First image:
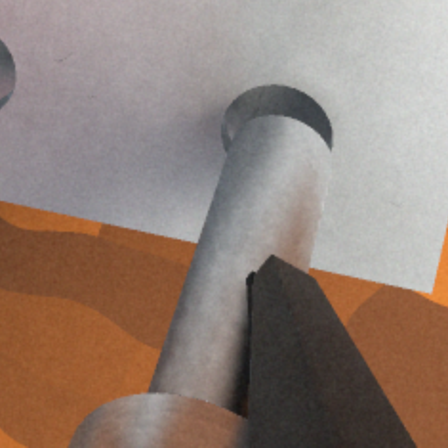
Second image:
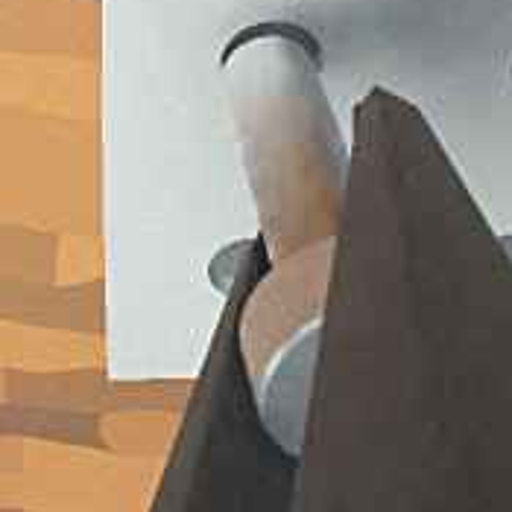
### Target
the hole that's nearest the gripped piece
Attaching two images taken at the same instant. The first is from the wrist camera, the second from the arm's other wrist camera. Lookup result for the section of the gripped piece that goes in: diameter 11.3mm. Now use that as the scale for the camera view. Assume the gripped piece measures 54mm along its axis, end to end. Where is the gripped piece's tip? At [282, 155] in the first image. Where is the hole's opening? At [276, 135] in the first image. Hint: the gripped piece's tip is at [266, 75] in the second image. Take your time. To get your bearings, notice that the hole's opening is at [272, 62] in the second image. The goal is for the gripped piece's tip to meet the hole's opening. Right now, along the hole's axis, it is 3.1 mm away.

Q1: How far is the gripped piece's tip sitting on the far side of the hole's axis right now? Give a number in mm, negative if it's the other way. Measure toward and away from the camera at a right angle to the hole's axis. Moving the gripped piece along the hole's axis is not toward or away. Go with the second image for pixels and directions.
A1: -0.6
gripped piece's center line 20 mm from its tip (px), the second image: [299, 171]
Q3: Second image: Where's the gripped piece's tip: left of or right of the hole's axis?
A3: left
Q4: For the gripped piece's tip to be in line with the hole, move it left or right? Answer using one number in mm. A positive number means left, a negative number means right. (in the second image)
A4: -0.8
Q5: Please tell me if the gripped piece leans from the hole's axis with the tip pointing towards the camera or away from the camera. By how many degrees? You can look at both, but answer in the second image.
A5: 7.3 deg away
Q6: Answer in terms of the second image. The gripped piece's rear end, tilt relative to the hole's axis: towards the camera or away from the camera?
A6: towards
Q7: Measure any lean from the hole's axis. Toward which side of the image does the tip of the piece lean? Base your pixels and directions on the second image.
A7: Left
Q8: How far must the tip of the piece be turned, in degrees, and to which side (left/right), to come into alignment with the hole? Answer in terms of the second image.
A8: 6.0 degrees, right
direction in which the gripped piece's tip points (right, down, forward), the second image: [-0.25, -0.56, 0.79]
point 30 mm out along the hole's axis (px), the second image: [297, 241]
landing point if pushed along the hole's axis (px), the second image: [264, 59]
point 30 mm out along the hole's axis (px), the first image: [250, 301]
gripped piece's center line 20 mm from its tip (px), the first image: [245, 282]
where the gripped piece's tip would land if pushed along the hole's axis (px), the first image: [284, 140]
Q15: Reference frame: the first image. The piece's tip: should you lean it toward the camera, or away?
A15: away
